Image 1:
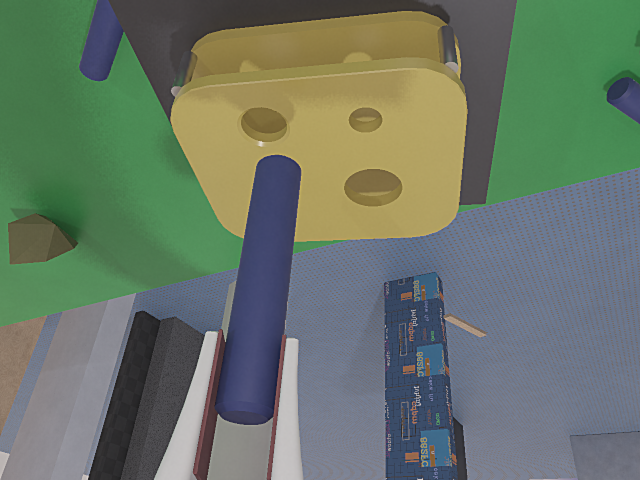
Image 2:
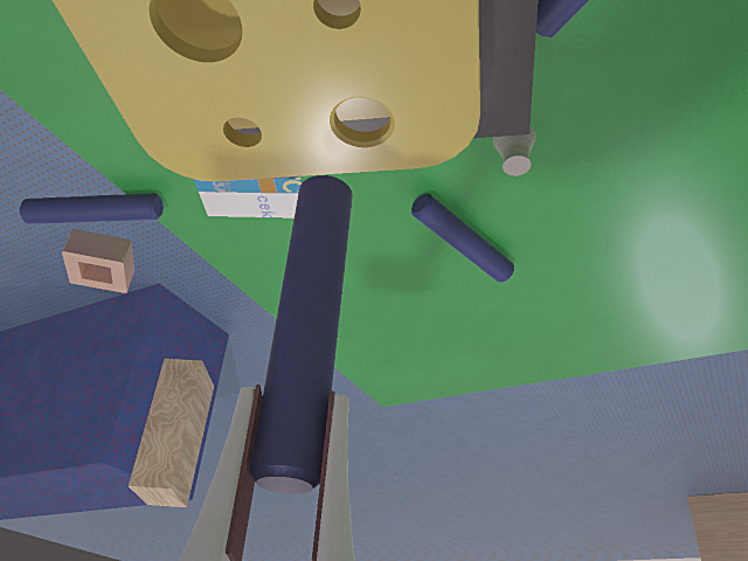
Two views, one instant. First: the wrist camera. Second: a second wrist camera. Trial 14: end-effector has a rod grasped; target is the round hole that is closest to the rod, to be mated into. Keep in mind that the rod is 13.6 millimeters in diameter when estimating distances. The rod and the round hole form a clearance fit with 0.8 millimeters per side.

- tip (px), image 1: (279, 166)
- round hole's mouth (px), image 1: (263, 127)
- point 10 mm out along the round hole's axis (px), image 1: (259, 149)
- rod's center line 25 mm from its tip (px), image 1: (269, 235)
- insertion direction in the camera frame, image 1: [0.06, -0.82, 0.57]
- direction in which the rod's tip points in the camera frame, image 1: [0.06, -0.82, 0.57]
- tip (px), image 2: (326, 189)
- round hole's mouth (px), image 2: (362, 123)
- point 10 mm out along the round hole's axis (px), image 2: (359, 149)
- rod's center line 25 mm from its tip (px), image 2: (315, 269)
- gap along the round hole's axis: 20.5 mm
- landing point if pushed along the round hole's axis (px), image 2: (334, 133)
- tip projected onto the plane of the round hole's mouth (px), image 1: (286, 119)
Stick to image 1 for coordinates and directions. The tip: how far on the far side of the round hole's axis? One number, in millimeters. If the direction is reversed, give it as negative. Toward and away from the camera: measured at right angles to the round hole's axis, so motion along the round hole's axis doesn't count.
-5.4
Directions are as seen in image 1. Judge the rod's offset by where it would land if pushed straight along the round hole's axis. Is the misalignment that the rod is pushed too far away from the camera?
No
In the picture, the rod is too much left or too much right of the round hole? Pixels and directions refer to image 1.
Too much right
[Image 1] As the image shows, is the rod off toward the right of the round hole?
Yes
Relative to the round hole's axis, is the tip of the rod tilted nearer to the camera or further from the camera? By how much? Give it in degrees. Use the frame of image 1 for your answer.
0.0°
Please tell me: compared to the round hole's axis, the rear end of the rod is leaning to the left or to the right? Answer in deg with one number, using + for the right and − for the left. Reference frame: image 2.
0.0
